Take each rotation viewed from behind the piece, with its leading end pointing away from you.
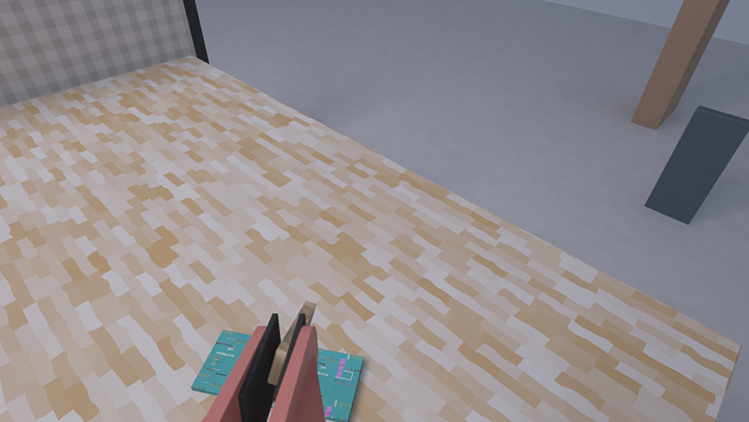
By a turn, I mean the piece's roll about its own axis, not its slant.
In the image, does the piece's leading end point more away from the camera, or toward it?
away
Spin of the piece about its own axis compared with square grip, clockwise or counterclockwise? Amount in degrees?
clockwise, 18°
